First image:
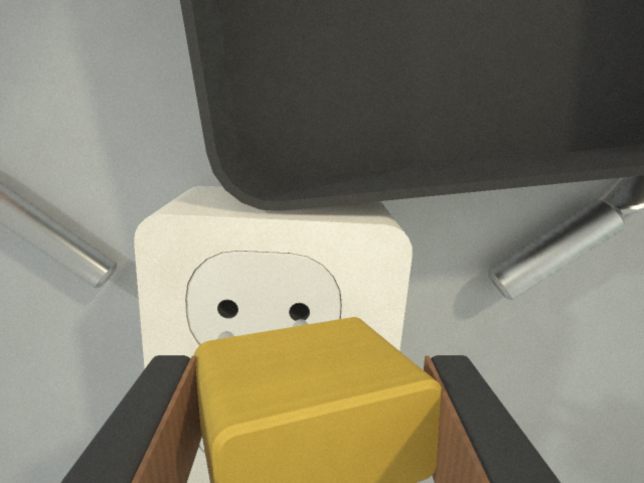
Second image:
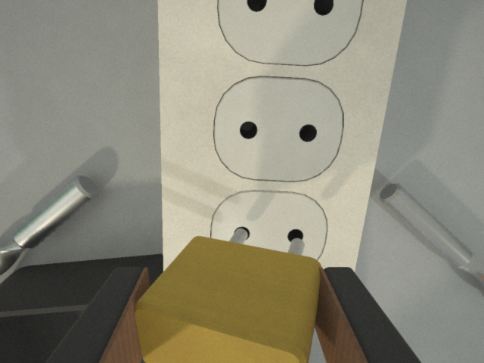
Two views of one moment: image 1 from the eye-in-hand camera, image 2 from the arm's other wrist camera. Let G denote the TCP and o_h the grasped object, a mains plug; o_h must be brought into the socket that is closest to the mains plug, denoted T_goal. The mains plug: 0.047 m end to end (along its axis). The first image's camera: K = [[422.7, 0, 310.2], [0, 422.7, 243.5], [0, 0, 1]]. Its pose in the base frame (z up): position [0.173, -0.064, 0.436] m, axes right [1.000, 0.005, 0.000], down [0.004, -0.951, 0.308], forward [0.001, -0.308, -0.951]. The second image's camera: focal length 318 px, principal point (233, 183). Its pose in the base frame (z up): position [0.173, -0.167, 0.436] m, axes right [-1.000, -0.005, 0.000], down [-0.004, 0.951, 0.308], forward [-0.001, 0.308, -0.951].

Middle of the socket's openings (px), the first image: (263, 310)
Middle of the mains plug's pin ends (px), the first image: (263, 332)
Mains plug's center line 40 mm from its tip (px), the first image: (322, 429)
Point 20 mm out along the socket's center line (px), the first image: (254, 352)
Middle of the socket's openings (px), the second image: (268, 235)
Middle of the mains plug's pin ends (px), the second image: (269, 238)
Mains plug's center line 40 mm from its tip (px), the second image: (224, 331)
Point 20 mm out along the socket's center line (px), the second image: (275, 266)
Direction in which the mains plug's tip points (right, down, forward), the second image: [0.34, -0.37, 0.86]
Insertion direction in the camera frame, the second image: [0.00, -0.31, 0.95]
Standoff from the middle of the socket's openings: 7.1 mm
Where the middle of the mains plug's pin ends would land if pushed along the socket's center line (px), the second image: (267, 228)
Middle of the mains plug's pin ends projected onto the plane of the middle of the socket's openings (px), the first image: (266, 319)
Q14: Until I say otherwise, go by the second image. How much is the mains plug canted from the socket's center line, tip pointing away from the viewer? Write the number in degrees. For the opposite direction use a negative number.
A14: -0.1
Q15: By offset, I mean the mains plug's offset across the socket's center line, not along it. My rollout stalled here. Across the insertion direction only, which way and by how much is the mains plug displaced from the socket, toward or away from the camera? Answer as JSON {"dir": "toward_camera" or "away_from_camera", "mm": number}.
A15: {"dir": "toward_camera", "mm": 2.6}
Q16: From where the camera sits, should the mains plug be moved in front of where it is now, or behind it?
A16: behind
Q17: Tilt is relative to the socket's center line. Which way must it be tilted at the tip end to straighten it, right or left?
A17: left
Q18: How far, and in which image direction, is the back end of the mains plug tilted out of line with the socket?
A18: 20.7° to the left
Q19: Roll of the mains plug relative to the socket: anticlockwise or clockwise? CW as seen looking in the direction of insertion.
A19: Anticlockwise
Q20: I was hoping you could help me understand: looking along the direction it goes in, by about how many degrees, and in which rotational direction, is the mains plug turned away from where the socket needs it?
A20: 2.8° counterclockwise
